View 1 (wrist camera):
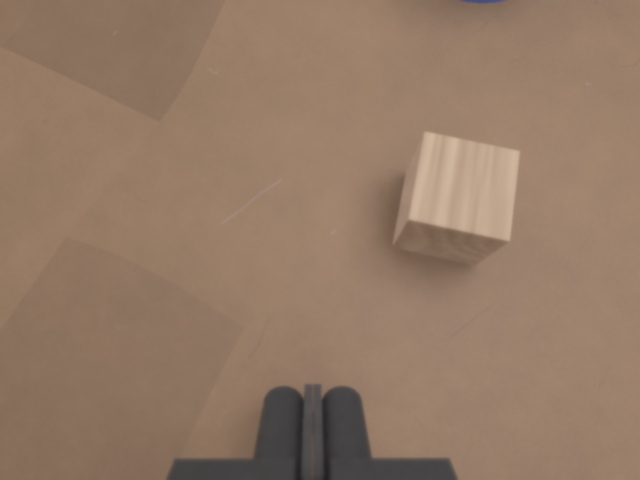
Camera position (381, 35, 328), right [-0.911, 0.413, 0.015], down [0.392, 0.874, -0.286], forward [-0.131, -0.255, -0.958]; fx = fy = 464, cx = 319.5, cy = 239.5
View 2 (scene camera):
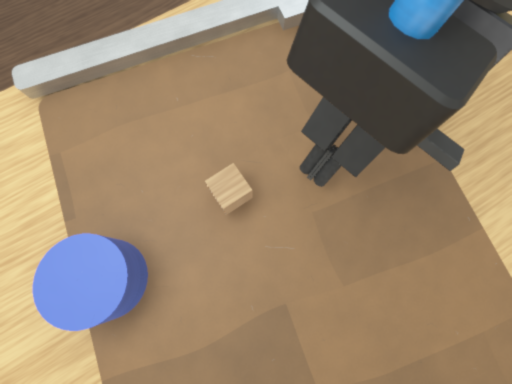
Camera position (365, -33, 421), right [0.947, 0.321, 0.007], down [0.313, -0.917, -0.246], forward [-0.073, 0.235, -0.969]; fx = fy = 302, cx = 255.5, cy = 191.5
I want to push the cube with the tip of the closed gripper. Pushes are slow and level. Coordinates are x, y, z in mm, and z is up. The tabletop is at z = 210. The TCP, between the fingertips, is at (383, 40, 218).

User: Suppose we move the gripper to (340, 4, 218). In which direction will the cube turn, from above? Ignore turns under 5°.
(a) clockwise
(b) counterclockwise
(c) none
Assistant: a

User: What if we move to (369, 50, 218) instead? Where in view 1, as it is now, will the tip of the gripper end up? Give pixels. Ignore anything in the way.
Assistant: (388, 420)

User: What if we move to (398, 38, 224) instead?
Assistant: (244, 425)

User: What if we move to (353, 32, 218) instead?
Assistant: (416, 316)

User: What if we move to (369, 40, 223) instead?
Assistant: (373, 374)
